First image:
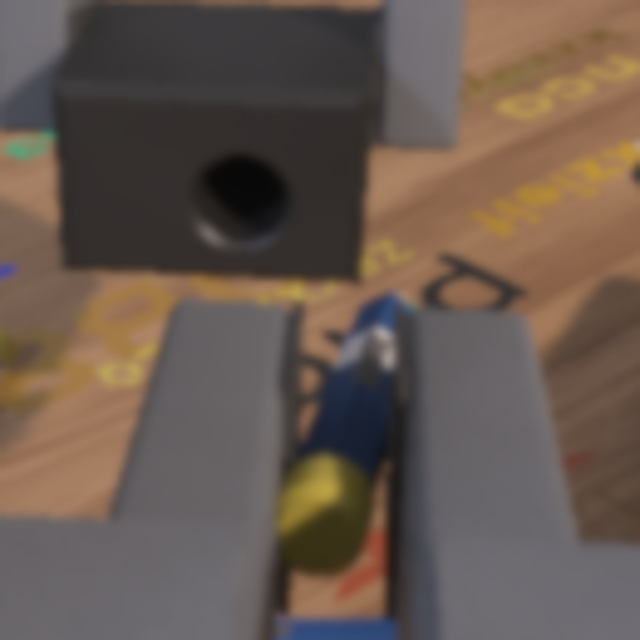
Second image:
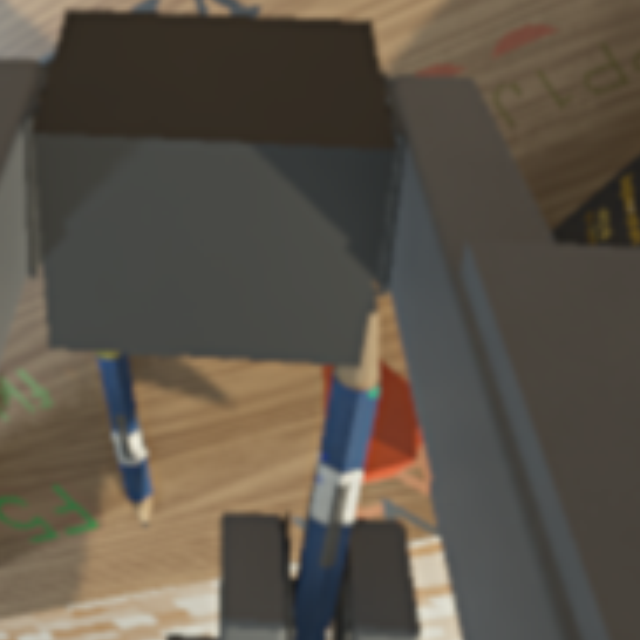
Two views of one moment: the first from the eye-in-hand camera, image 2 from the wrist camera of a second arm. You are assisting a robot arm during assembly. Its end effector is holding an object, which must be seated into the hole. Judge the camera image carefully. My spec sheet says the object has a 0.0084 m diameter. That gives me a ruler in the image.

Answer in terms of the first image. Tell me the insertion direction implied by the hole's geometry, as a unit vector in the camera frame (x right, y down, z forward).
[0.10, -0.44, 0.89]
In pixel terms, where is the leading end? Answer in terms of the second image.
(374, 287)
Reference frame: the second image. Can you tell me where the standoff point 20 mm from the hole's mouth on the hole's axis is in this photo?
(231, 370)
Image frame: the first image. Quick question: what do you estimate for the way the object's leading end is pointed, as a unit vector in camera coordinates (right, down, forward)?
[0.17, -0.21, 0.96]
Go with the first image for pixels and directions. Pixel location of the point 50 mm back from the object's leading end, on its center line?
(361, 403)
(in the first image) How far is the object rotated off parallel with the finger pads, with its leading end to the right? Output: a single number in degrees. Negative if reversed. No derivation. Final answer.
6
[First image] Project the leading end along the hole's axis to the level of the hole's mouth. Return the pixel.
(400, 264)
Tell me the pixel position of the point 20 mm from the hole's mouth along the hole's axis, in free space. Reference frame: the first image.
(223, 266)
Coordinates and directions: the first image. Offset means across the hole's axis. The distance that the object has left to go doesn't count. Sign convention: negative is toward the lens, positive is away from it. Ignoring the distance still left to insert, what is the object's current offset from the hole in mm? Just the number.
6.2
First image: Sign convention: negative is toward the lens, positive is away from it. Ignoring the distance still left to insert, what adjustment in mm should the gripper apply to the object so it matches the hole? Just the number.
-6.2
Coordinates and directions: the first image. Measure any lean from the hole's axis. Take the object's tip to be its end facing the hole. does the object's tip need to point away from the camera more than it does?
no
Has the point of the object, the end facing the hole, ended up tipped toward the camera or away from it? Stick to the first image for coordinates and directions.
Away from it
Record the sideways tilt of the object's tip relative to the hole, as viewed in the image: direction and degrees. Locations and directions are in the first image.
Right, 6°
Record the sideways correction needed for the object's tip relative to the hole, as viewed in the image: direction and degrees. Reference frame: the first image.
Left, 6°
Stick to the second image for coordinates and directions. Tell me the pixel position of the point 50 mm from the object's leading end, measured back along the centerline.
(327, 526)
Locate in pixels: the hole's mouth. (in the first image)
(240, 202)
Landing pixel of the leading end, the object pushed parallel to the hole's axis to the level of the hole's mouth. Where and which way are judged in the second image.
(380, 252)
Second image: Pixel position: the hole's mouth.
(236, 283)
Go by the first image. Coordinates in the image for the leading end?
(399, 290)
